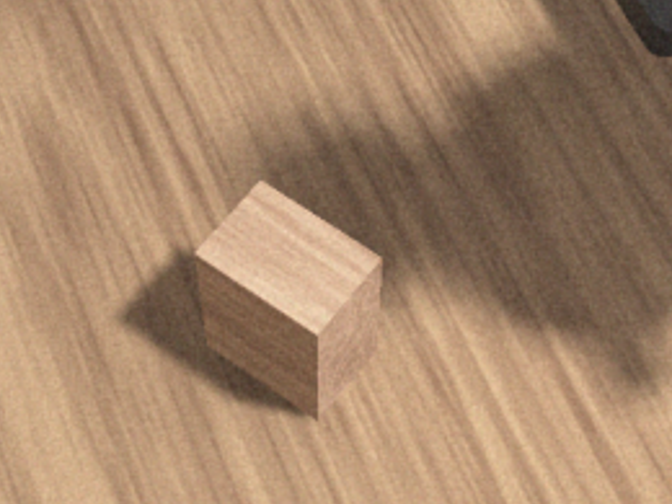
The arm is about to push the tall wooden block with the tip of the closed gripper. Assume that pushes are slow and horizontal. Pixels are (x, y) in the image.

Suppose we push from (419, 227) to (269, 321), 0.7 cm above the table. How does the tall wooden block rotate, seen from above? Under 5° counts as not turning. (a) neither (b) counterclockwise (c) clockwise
b

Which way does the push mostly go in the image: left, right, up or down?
left
